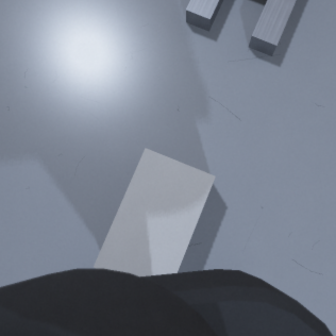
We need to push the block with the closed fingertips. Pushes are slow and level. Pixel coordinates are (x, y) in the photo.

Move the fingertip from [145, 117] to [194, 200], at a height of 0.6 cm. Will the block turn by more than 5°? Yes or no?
Yes
